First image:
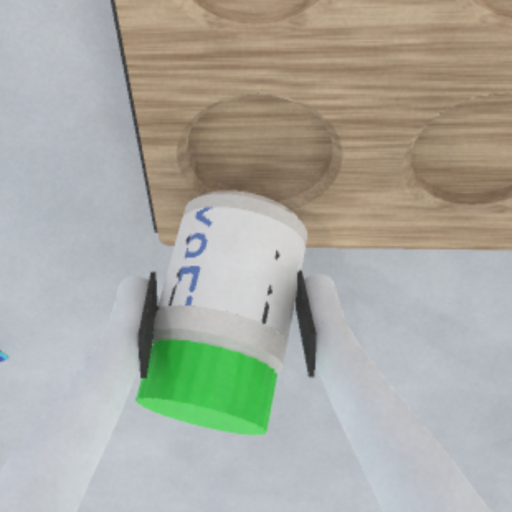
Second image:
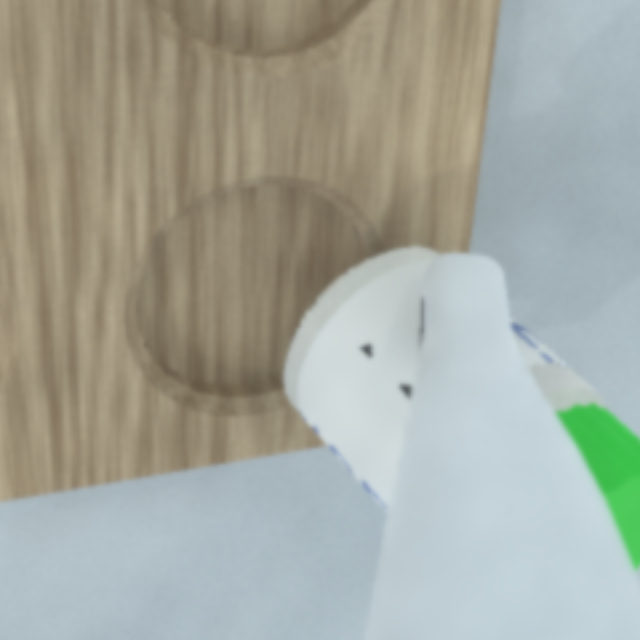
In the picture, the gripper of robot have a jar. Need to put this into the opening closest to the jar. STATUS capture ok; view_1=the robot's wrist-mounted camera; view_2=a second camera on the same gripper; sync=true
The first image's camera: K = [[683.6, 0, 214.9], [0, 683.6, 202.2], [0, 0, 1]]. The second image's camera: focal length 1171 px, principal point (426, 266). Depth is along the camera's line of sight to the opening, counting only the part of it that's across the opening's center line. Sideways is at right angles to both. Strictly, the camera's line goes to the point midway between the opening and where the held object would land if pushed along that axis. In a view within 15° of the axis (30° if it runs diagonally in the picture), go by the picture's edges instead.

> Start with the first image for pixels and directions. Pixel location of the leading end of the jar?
(247, 217)
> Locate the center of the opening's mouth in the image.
(258, 159)
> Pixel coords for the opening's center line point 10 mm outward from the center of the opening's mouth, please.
(258, 191)
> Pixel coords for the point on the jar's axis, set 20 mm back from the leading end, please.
(228, 295)
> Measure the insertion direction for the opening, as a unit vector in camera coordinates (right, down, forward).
[0.06, -0.73, 0.68]
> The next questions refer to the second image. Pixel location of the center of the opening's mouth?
(261, 301)
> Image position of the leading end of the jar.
(365, 327)
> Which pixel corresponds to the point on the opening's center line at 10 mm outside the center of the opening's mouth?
(283, 337)
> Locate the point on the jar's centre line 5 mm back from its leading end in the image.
(386, 348)
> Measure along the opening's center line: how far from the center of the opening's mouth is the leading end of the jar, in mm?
5.6 mm
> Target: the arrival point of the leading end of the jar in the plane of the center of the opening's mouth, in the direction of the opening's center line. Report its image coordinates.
(351, 308)
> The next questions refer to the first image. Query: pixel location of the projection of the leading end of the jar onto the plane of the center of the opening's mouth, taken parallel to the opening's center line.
(247, 199)
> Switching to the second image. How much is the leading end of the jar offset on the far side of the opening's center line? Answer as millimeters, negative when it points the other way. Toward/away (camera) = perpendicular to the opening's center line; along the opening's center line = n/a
9.6
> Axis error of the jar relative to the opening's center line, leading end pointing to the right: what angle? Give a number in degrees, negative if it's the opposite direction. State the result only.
-7.6
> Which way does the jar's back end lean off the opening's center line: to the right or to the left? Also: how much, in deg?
7.6° right
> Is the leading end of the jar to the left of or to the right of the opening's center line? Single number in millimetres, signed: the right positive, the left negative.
9.9
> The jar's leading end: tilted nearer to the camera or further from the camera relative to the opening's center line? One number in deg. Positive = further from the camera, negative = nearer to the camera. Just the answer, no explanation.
-17.6
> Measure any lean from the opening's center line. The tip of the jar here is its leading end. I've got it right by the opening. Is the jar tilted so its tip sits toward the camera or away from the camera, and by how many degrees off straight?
Tip toward the camera, 17.6°
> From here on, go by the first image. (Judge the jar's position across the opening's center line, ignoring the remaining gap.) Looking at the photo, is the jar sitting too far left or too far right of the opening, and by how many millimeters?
Too far left, 2.2 mm
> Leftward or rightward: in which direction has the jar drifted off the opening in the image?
Leftward
